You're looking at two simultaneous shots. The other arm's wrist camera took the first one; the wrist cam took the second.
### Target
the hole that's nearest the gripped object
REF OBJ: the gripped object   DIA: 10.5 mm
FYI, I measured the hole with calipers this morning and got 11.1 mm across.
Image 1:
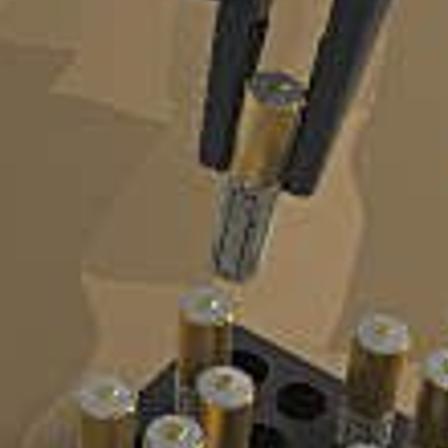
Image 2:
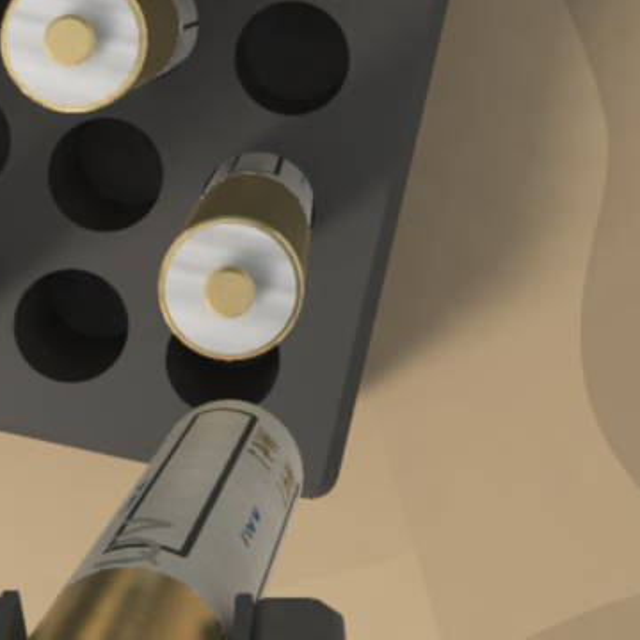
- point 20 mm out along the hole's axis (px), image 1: (249, 299)
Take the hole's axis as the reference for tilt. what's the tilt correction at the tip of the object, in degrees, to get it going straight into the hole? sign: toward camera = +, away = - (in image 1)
+2.8°
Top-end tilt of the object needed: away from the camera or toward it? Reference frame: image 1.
The top end needs tilting 2.8° away from the camera.
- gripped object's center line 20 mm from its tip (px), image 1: (252, 191)
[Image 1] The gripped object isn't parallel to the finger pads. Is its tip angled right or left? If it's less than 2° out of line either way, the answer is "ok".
left
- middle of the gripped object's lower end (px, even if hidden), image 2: (232, 470)
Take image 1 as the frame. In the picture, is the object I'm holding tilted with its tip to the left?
Yes
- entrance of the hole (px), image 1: (242, 368)
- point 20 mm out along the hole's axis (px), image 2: (199, 440)
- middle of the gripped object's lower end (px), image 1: (234, 266)
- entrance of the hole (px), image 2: (222, 359)
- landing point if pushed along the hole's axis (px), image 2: (257, 348)
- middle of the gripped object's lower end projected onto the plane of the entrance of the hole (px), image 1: (225, 367)
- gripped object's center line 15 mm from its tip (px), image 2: (181, 569)
